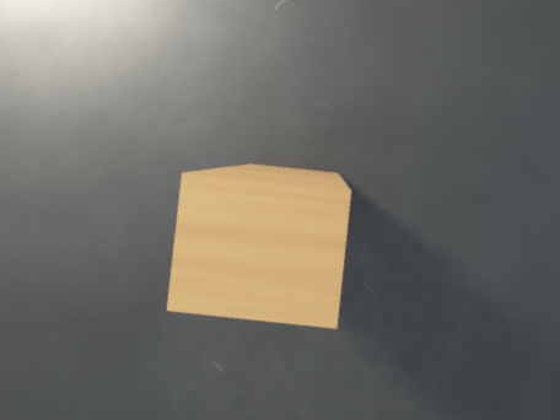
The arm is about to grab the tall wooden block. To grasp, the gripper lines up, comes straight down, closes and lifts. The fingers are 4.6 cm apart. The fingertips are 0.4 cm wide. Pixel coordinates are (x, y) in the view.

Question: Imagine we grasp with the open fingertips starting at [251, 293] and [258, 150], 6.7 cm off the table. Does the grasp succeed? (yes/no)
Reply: yes
